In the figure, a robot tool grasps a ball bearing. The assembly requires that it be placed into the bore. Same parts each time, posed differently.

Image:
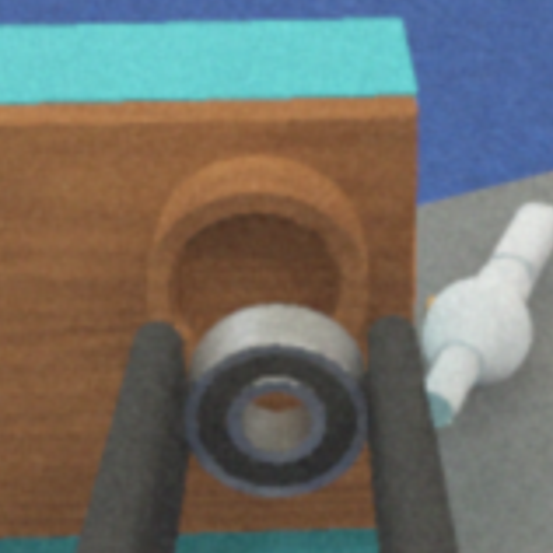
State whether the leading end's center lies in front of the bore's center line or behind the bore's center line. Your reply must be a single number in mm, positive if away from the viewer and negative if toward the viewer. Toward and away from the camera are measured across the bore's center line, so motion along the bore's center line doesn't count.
2.0
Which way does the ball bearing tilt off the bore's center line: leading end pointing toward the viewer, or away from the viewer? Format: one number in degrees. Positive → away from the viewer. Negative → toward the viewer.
0

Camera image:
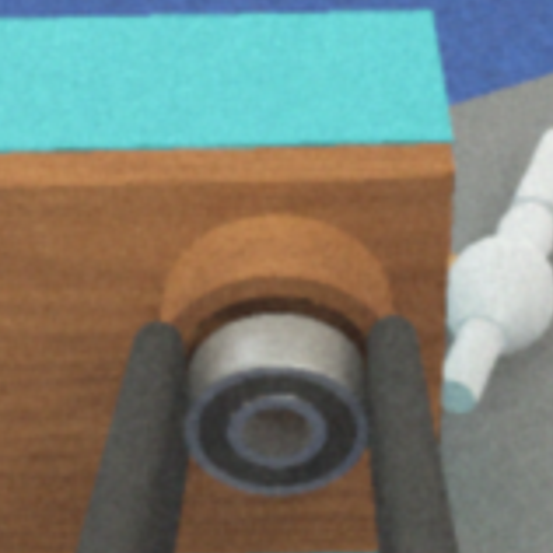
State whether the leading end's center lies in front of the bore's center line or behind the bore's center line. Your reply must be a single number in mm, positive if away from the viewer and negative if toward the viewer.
0.0
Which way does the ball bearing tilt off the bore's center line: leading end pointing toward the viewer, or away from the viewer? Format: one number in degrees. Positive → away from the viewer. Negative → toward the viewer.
0

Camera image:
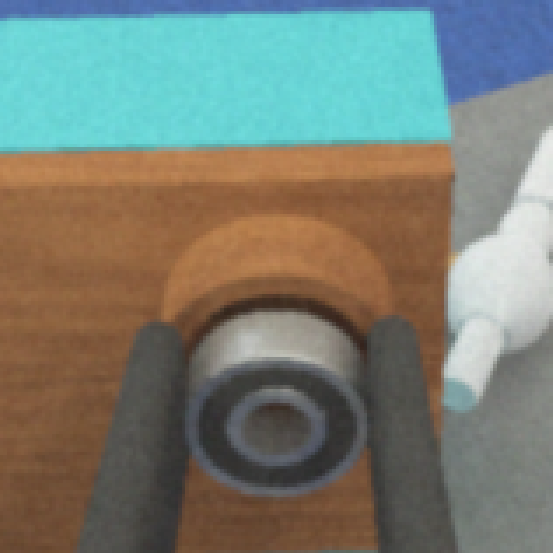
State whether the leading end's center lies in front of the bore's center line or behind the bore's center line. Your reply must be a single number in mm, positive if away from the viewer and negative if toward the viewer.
-0.1
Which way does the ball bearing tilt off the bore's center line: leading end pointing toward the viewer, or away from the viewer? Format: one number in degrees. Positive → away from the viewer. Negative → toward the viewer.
4

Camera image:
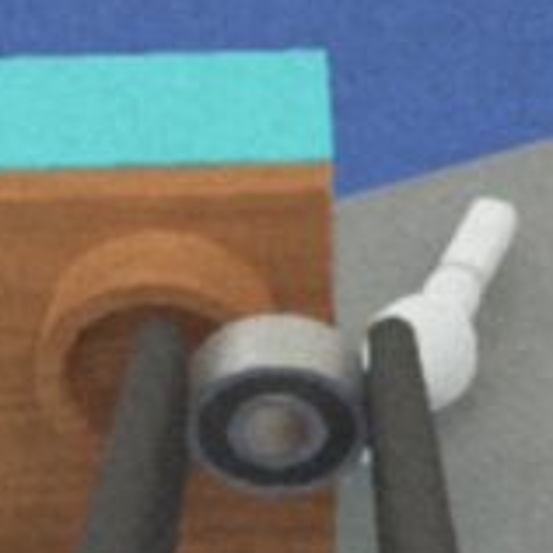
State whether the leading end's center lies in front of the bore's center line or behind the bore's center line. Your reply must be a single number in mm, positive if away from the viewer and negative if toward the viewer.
-2.7
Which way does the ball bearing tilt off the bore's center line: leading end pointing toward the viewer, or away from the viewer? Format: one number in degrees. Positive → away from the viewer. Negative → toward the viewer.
-6

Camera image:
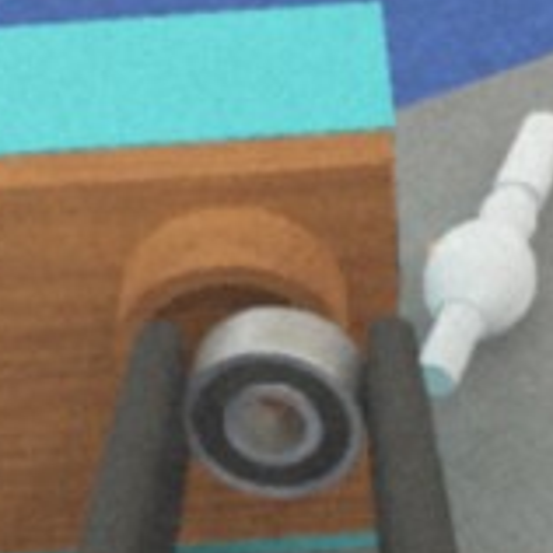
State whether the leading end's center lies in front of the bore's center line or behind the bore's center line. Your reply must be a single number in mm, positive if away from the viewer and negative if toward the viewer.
-2.5
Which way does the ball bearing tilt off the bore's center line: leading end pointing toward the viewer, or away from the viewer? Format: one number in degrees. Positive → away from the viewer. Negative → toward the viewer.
6

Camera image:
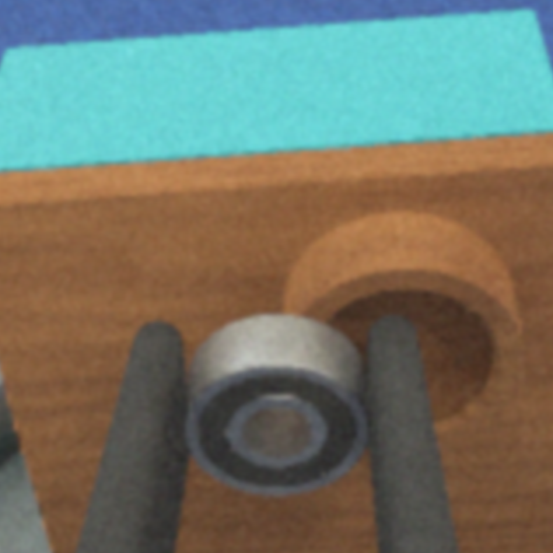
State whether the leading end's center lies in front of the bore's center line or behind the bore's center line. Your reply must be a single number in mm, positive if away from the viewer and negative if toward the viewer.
1.2
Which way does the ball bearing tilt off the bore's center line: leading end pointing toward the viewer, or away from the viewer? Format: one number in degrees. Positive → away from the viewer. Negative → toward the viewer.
-3

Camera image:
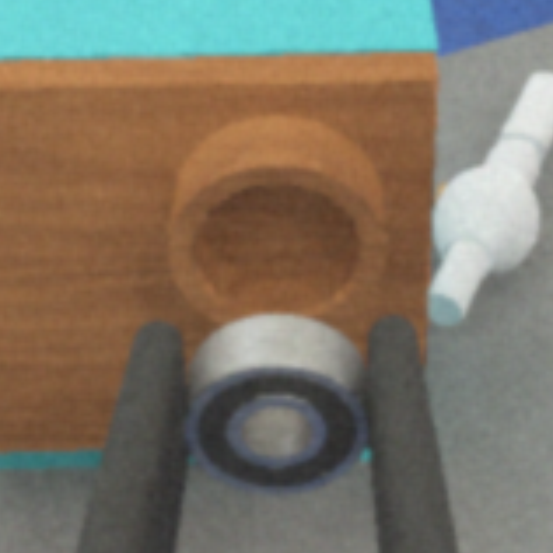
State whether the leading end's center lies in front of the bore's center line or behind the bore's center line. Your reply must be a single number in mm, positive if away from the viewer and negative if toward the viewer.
0.0
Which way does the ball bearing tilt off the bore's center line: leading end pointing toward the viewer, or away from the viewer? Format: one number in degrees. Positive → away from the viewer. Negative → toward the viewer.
0

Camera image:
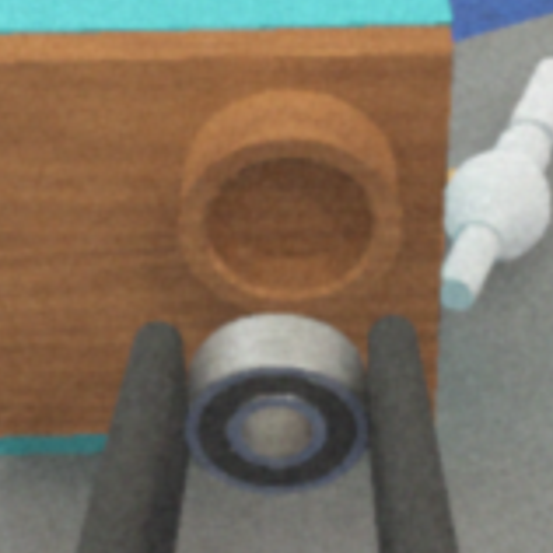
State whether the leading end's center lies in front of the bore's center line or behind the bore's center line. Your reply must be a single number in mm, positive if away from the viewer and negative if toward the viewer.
4.7
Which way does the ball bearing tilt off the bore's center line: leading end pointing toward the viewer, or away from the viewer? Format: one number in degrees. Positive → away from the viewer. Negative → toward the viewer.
0
